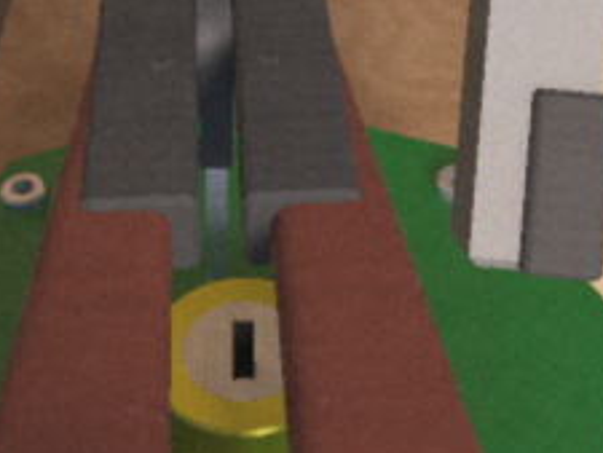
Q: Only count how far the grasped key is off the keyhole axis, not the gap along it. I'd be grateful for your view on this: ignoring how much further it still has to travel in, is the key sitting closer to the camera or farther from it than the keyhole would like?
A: farther

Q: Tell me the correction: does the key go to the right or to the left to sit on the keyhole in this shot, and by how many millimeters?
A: To the right, 2.6 millimeters
